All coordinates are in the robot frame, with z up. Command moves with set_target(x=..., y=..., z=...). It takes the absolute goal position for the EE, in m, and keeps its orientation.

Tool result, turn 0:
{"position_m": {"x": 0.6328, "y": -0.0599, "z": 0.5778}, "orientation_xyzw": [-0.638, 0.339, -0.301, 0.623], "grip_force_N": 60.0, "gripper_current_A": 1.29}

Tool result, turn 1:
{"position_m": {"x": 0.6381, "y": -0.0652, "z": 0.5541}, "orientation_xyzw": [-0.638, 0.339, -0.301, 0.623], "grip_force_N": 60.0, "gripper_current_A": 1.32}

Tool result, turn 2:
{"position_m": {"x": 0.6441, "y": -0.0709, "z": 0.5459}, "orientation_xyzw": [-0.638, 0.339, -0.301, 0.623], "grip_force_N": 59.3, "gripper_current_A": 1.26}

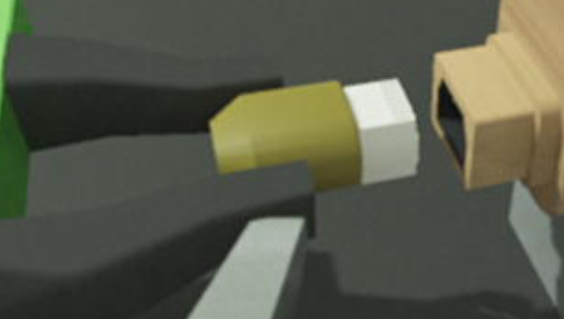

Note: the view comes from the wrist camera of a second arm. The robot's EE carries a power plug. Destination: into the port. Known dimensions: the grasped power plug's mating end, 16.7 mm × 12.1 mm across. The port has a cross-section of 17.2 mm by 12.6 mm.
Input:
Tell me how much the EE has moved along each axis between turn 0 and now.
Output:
{"x": 0.0113, "y": -0.0110, "z": -0.0319}
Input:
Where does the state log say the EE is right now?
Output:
{"x": 0.6441, "y": -0.0709, "z": 0.5459}
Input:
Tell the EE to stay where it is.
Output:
set_target(x=0.6441, y=-0.0709, z=0.5459)
